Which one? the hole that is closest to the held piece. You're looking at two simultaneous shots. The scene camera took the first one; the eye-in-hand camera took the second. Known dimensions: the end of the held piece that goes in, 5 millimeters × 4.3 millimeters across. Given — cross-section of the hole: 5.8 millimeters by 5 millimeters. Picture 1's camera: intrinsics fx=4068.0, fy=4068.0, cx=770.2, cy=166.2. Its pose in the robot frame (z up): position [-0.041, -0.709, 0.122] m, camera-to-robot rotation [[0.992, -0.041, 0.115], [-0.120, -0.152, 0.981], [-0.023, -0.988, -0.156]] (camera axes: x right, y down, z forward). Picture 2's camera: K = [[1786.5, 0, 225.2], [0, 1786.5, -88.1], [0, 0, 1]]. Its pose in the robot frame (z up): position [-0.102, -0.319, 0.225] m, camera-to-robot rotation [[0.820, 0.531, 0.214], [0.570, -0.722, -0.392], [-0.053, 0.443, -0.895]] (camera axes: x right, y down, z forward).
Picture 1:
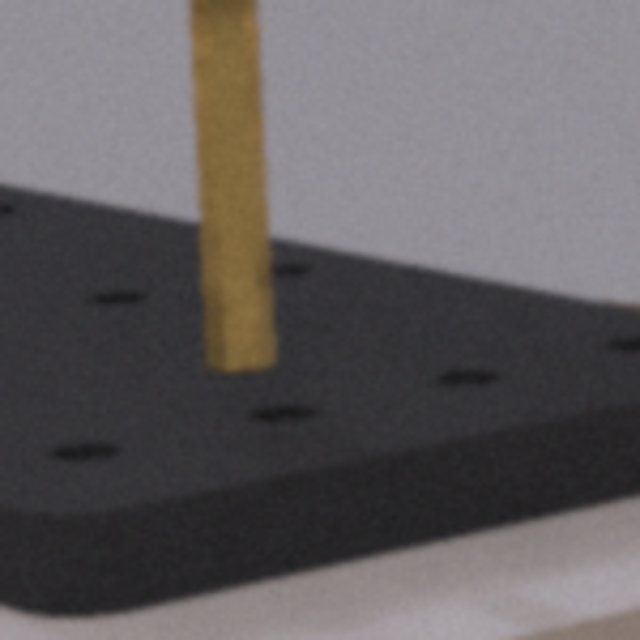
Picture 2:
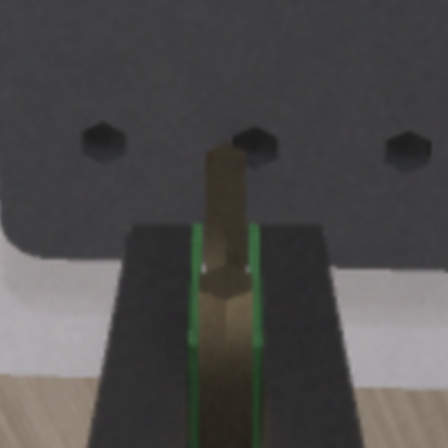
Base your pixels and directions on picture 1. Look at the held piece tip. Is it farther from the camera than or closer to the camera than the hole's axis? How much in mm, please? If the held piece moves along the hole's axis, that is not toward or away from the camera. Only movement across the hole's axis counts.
Closer, 1 mm
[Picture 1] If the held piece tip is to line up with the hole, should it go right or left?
Right
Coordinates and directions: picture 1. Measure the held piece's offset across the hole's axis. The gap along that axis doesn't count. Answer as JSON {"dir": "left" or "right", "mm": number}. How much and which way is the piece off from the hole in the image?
{"dir": "left", "mm": 3}
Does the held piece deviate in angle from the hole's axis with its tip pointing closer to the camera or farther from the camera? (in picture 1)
Closer
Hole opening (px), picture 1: (283, 413)
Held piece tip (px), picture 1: (241, 371)
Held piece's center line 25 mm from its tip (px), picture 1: (224, 28)
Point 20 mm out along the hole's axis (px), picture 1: (272, 144)
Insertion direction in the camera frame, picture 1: [0.02, 0.99, 0.16]
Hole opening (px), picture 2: (255, 147)
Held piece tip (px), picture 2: (225, 160)
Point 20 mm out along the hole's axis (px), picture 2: (247, 258)
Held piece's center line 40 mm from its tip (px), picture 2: (225, 381)
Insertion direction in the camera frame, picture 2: [0.05, -0.44, 0.89]
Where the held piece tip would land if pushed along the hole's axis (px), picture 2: (227, 142)
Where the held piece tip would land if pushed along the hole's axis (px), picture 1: (243, 419)
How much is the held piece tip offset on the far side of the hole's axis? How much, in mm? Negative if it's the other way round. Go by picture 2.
0
